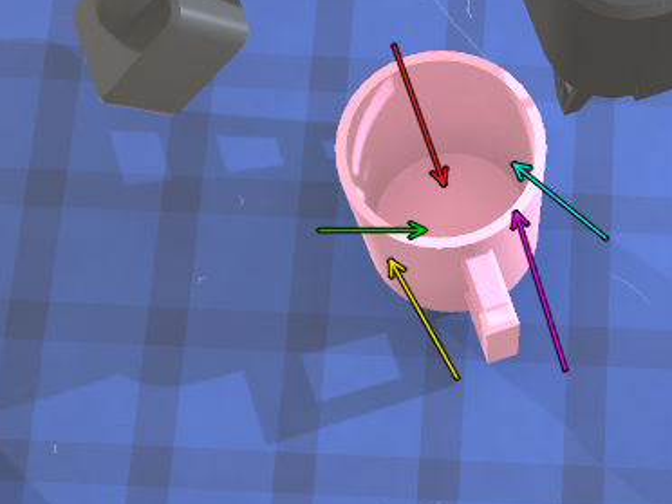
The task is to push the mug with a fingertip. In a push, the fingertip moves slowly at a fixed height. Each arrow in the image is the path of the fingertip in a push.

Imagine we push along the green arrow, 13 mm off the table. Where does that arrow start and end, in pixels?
From (318, 230) to (424, 230)

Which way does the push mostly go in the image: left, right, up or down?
right

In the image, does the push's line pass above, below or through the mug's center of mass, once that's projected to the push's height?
Through it

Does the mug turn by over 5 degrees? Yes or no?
No
